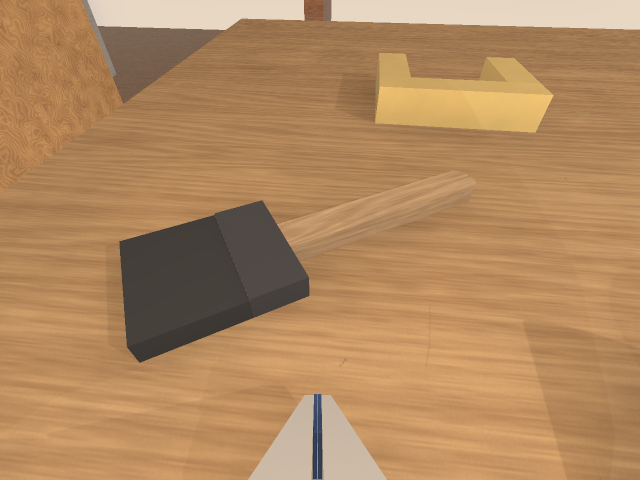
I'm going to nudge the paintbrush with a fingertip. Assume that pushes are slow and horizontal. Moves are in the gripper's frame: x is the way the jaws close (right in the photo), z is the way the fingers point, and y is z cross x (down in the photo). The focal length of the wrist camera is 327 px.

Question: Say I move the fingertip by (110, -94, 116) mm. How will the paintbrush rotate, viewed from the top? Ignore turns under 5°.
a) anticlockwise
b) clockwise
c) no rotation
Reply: c

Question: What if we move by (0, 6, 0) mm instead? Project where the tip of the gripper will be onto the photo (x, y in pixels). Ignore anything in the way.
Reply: (317, 430)

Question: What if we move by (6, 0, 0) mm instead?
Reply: (335, 413)
